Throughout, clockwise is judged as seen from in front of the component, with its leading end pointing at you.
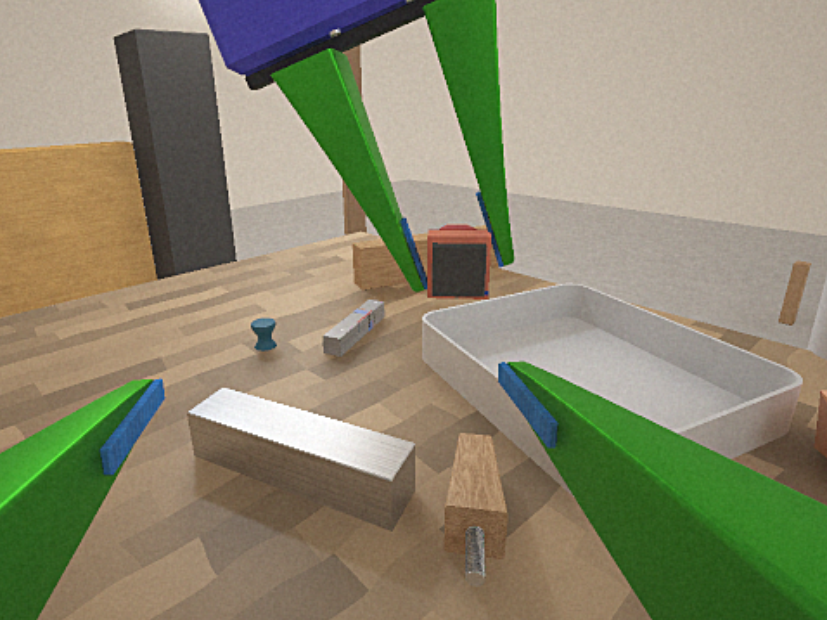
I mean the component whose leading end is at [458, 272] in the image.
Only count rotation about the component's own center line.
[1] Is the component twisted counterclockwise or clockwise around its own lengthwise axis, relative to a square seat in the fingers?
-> Clockwise
